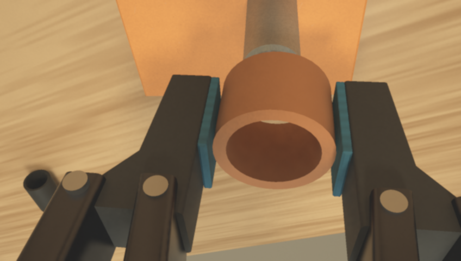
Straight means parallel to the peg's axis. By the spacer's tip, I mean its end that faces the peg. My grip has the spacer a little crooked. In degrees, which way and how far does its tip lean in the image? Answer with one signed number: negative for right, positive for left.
-2°
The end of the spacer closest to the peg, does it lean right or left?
It leans right.
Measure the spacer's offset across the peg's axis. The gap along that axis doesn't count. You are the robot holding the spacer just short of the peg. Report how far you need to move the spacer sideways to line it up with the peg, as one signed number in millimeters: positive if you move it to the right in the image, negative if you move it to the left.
-1.2 mm
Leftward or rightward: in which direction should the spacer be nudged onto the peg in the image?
Leftward
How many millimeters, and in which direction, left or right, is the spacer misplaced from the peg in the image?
1.2 mm, right
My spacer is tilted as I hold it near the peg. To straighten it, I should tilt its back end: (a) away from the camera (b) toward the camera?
a
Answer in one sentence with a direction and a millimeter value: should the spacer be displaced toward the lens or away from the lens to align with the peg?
It should be displaced 4.2 mm away from the lens.
